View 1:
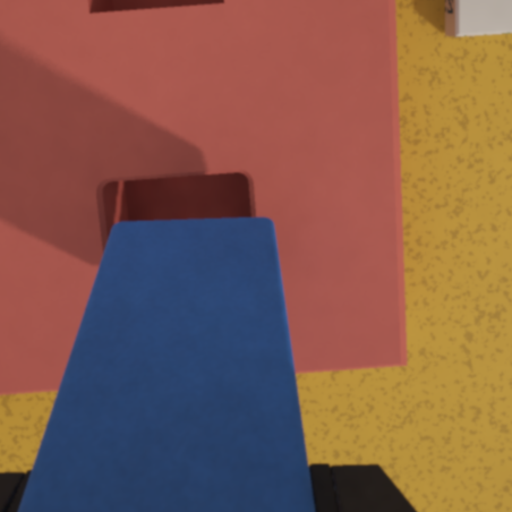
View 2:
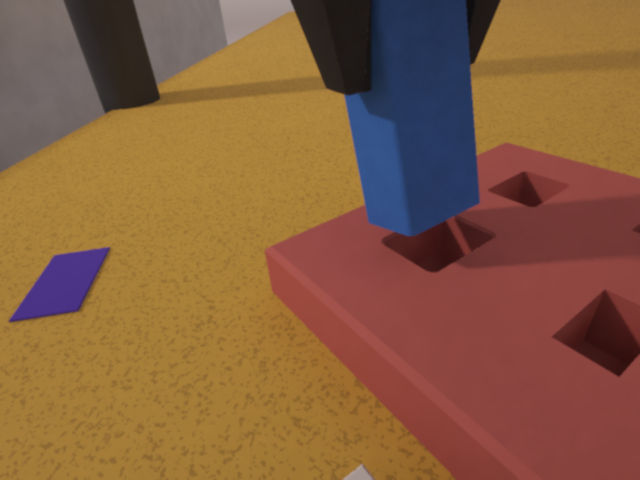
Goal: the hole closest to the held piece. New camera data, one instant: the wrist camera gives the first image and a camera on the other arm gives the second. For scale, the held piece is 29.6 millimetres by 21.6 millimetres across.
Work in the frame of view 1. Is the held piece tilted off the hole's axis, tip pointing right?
No

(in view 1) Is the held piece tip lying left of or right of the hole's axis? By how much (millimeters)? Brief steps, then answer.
Tip at [195, 267], hole at [178, 230]
Gap along the axis ≈ 9.7 mm
Pushed straight in, it lands at [200, 246]
Its miss has a component of 24.5 px right
Scale that way ≈ 4.88 px/mm
Offset = 24.5 / 4.88 = 5.0 mm
Answer: Right, 5.0 mm

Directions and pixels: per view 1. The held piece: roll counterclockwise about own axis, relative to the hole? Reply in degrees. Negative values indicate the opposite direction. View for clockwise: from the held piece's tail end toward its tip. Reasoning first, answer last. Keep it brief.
Across its tip, its midline runs from [116, 270] to [274, 265]
Matched to the hole, that would run from [117, 274] to [274, 261]
So it's rolled about 3° clockwise
Answer: -3

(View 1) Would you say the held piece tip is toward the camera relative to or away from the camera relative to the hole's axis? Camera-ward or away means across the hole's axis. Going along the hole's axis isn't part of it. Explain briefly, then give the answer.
View 1: tip at [195, 267], hole at [178, 230]
View 2: tip at [422, 212], hole at [438, 237]
Let g be the gap along the axis, d the offset away from view 1's camera, and s the offset to the right in view 1
s ≈ 5.0 mm
In view 1 it looks 5.7 mm out along the axis: 0.39 g + 0.92 d - 0.05 s = 5.7
In view 2 it looks 7.6 mm out along the axis: 0.84 g + 0.45 d - 0.31 s = 7.6
Solving: g = 9.6 mm, d = 2.4 mm
Answer: Away

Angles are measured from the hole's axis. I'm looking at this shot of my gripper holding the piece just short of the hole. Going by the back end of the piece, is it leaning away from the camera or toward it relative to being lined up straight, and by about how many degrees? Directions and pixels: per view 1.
Away from the camera, 13°

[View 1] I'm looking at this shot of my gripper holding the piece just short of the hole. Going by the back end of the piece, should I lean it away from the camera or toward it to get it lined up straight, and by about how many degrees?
Toward the camera, 13°

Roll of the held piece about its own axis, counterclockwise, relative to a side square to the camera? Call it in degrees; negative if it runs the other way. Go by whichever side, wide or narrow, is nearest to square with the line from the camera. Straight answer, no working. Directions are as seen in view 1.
6
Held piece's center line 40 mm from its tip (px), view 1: [178, 492]
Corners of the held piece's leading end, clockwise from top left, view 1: [110, 222], [274, 216], [274, 309], [122, 315]
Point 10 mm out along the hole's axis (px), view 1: [172, 251]
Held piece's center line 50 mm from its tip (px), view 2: [400, 41]
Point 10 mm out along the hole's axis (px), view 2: [440, 211]
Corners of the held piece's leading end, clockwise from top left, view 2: [365, 222], [431, 192], [482, 201], [411, 237]
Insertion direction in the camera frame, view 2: [0.08, 0.83, 0.55]
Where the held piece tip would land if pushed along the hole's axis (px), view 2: [420, 237]

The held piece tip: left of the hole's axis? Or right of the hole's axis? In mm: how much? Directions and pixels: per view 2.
Left, 5.4 mm
